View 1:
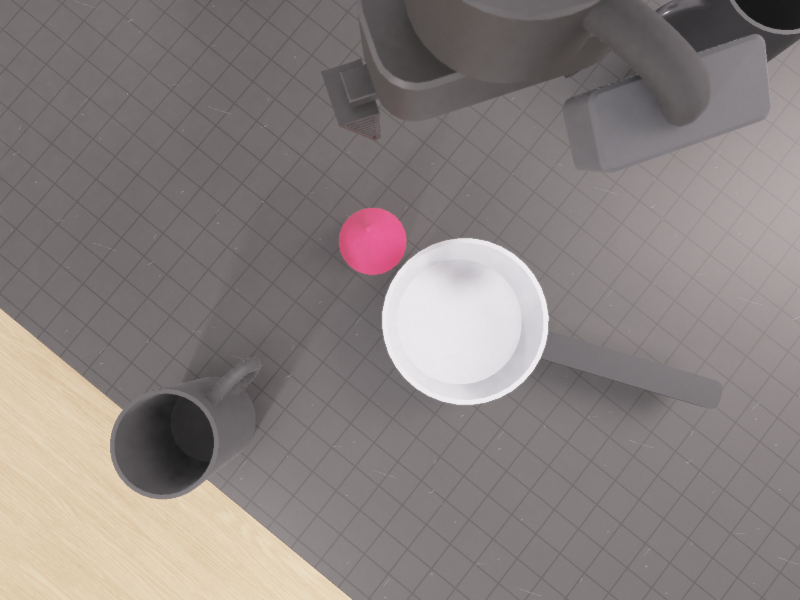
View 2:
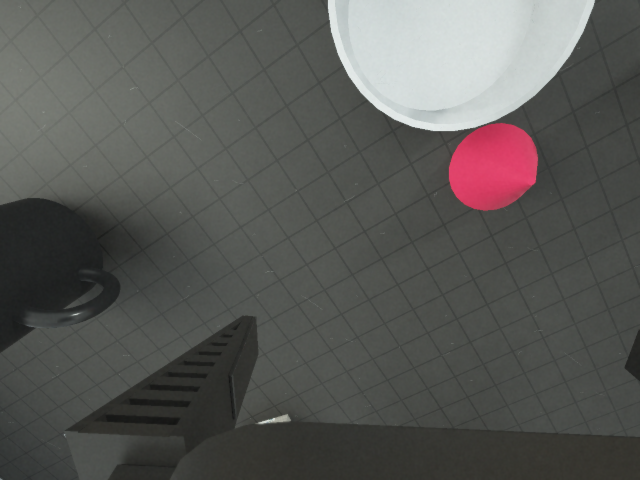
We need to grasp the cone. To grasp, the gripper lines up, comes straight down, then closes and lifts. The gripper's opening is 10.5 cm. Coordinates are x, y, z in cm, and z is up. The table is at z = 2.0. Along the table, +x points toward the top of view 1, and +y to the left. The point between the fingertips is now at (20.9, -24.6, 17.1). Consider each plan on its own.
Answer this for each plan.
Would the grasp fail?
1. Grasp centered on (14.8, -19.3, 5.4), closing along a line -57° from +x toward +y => Yes.
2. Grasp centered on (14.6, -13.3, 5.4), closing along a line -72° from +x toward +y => Yes.
